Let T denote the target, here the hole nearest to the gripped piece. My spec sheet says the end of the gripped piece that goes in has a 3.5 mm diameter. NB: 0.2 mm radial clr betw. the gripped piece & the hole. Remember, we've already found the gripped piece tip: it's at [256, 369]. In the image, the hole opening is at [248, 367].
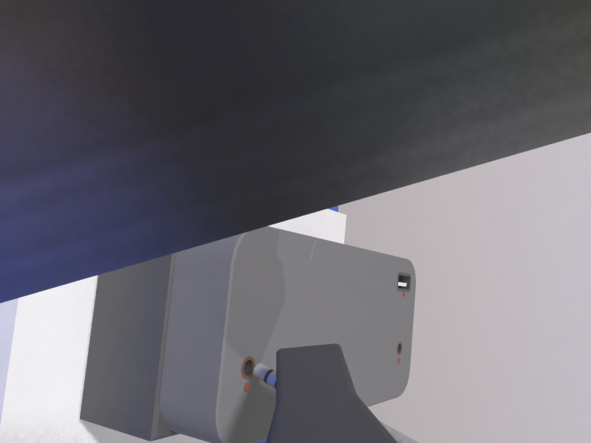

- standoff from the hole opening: 2.4 mm
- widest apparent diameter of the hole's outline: 16 px
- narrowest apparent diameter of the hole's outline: 9 px
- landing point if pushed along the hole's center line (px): [248, 367]

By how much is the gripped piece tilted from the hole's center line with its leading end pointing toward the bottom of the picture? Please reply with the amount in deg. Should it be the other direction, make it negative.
-15

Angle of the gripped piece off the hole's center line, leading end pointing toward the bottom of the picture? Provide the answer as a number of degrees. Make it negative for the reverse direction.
-15
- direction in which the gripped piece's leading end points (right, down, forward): [-0.75, -0.25, 0.61]
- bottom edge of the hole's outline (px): [246, 375]
